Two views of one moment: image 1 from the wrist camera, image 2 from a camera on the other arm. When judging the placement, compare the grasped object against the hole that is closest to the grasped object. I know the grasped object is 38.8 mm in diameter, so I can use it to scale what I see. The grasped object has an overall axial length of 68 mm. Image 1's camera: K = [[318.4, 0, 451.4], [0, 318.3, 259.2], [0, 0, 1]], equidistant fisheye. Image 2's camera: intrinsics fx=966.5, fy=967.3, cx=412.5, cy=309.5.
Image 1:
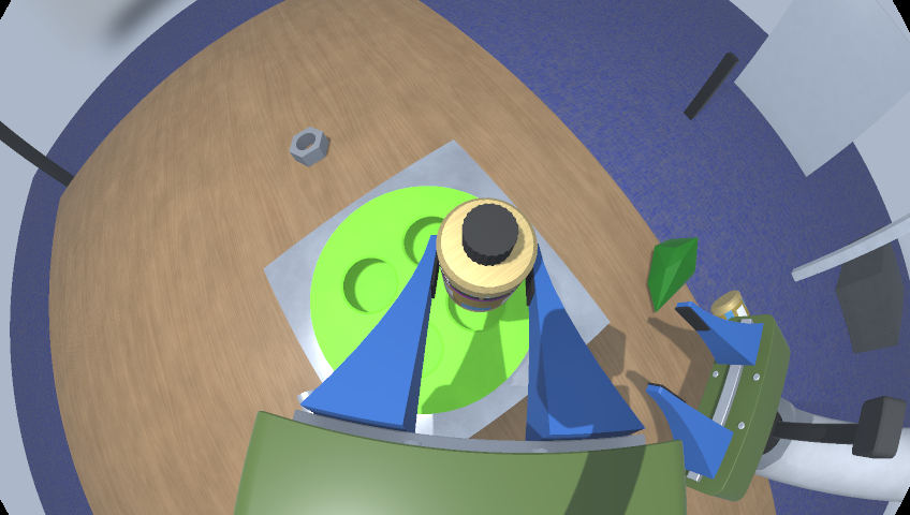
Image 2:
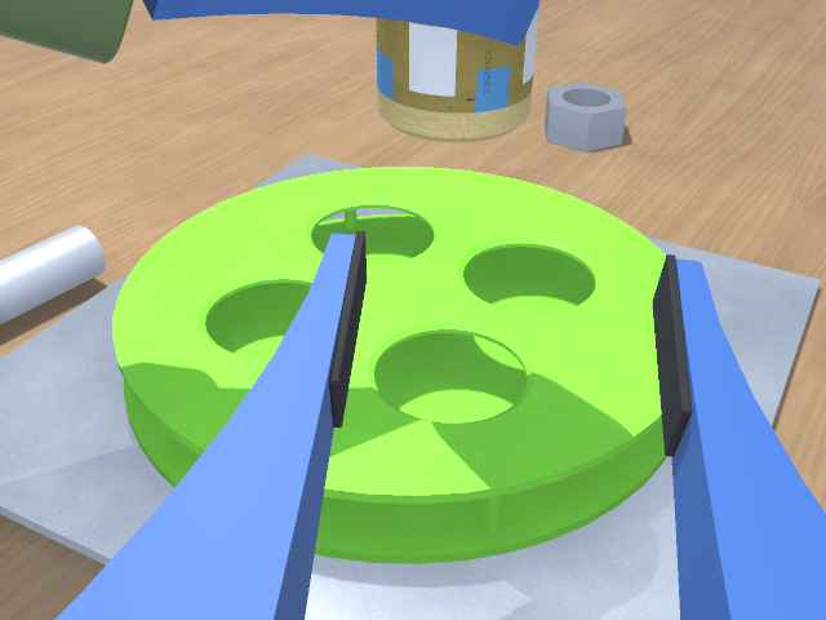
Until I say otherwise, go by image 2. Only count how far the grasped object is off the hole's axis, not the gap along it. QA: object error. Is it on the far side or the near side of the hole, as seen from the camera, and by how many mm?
Far side, 2.1 mm

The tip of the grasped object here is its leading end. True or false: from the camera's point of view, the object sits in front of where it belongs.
False

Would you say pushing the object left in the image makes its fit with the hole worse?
Yes

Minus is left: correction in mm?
2.0 mm

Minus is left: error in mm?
-2.0 mm
